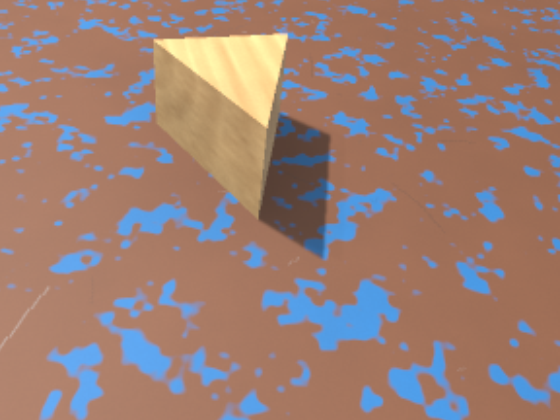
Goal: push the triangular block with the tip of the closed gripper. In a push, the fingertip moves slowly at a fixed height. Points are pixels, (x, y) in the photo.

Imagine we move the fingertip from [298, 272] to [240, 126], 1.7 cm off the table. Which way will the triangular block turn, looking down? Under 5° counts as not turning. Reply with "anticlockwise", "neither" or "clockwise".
neither
